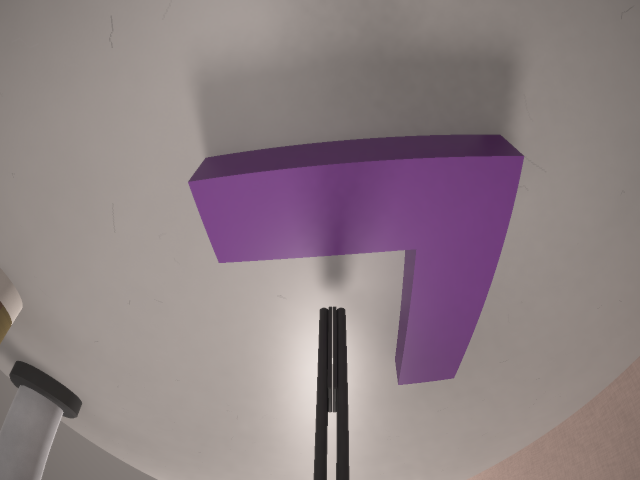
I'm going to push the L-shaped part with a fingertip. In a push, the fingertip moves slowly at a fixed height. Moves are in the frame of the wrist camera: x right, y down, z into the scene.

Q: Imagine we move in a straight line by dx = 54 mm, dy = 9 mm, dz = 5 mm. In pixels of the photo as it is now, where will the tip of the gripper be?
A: [458, 334]

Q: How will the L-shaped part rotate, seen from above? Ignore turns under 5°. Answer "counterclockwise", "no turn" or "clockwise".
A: counterclockwise

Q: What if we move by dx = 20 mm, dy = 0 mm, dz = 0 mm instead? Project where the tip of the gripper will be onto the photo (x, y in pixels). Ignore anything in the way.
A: [383, 322]

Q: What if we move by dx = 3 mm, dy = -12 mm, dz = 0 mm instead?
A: [340, 291]
